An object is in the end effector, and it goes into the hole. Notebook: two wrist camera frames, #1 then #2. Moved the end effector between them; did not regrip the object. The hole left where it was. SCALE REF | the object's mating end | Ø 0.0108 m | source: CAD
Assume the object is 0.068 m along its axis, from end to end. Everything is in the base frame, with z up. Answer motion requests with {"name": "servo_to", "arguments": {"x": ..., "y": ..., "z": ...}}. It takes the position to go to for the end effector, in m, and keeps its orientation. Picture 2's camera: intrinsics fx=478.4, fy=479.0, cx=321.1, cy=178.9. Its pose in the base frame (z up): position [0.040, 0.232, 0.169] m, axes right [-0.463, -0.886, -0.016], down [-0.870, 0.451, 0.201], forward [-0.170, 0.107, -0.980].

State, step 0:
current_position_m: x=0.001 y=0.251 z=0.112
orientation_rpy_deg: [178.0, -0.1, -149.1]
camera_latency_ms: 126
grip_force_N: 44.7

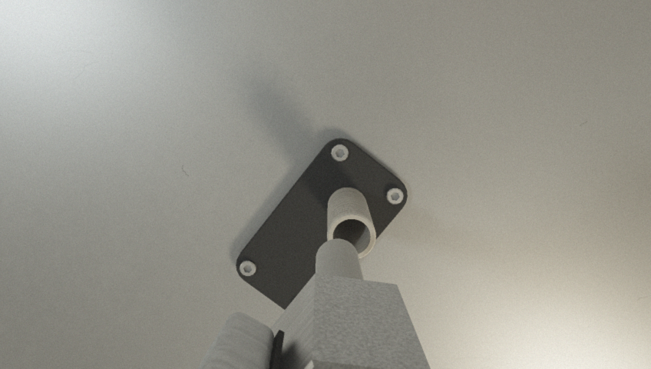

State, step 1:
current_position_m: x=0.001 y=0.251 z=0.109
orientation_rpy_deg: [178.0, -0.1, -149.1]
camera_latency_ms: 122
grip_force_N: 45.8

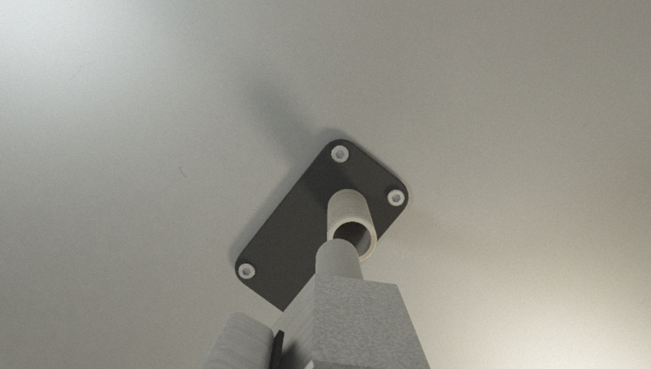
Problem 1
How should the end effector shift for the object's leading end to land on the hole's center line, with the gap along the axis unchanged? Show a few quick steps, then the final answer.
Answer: Now at x=0.001 y=0.251 z=0.109
Move by x=-0.002 y=-0.004 z=0.000
x: 0.001 - 0.002 = -0.001
y: 0.251 - 0.004 = 0.247
z: 0.109 + 0.000 = 0.109
Final answer: {"name": "servo_to", "arguments": {"x": -0.001, "y": 0.247, "z": 0.109}}
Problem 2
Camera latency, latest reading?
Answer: 122 ms
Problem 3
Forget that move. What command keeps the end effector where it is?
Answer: {"name": "servo_to", "arguments": {"x": 0.001, "y": 0.251, "z": 0.109}}
